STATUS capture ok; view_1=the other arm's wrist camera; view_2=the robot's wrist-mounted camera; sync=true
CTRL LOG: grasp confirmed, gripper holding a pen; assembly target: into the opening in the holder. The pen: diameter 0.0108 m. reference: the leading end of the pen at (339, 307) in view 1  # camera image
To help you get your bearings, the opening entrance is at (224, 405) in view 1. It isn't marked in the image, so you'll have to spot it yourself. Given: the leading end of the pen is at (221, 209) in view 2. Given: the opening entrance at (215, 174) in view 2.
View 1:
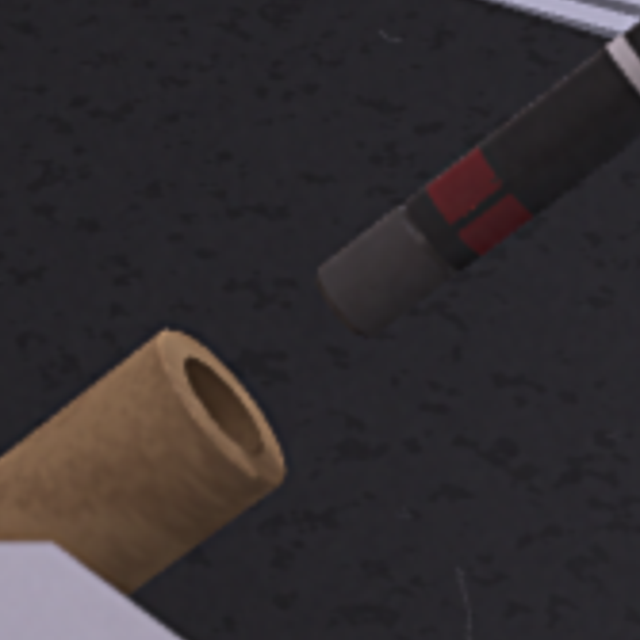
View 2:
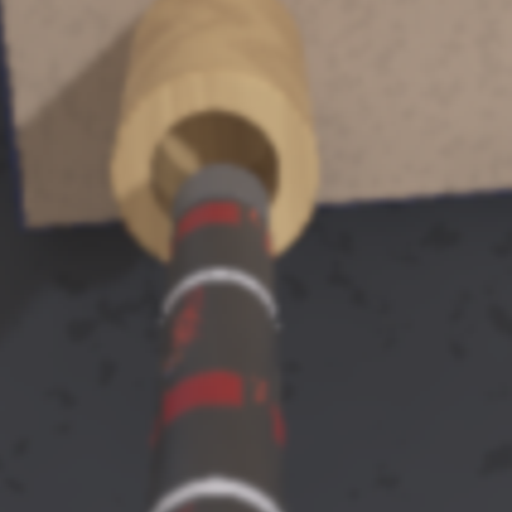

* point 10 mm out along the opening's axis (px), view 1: (286, 358)
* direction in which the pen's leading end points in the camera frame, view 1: [-0.71, 0.57, 0.41]
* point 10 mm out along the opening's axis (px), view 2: (214, 196)
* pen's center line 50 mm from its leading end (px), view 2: (219, 349)
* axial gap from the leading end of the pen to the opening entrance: 1.91 cm
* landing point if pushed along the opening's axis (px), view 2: (222, 167)
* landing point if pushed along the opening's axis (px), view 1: (219, 398)
